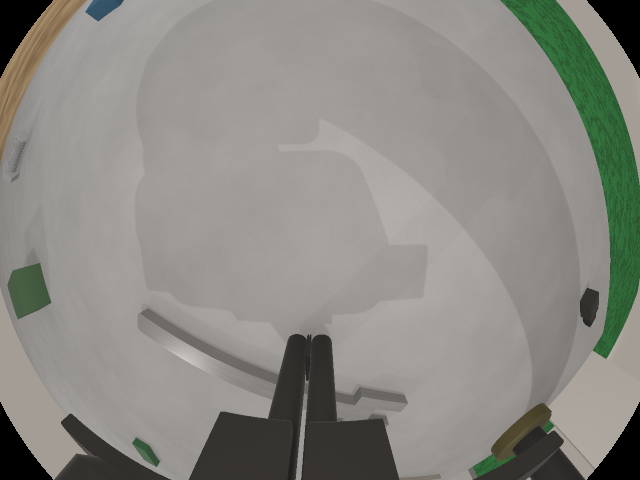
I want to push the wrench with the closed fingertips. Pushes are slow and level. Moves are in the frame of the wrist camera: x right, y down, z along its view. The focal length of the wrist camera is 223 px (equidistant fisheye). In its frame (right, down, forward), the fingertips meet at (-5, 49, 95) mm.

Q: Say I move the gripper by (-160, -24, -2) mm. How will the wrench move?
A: It slides along with almost no turn.
